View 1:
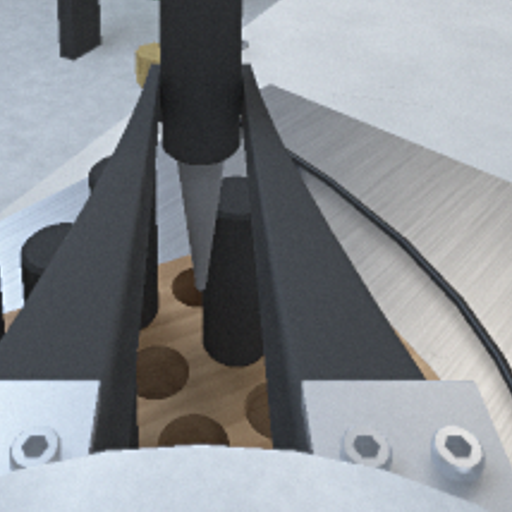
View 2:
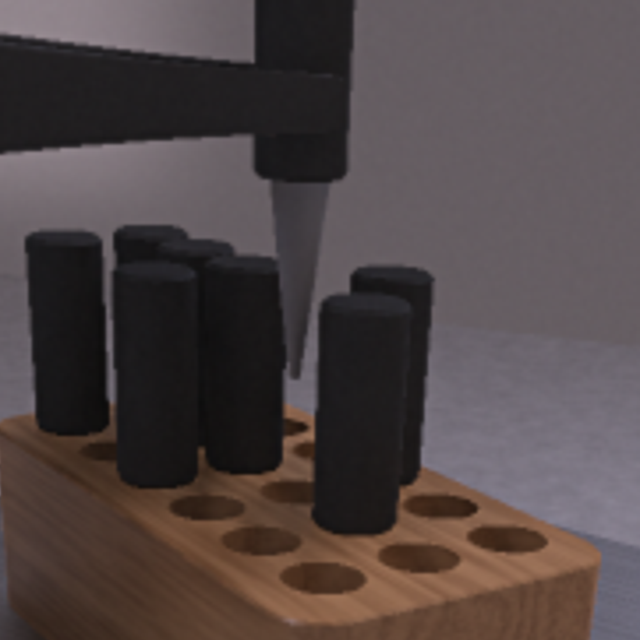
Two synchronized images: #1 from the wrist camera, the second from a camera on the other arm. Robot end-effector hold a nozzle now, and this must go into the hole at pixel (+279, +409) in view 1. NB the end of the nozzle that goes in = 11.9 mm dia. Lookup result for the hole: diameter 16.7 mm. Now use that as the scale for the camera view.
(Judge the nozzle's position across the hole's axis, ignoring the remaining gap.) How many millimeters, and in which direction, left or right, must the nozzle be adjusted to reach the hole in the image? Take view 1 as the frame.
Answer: 19 mm, right
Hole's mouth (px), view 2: (261, 540)
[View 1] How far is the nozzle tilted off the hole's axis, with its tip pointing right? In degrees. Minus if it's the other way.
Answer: 0
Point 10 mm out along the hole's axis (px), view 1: (280, 375)
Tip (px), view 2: (294, 377)
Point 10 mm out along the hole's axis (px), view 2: (262, 493)
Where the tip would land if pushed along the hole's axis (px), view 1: (200, 380)
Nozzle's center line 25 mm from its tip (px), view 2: (298, 249)
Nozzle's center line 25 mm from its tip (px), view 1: (200, 196)
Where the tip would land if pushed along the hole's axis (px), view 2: (290, 508)
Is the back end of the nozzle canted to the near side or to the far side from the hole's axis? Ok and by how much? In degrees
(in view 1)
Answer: 0°
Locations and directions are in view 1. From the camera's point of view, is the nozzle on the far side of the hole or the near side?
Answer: The far side
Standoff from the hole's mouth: 28 mm
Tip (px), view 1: (200, 286)
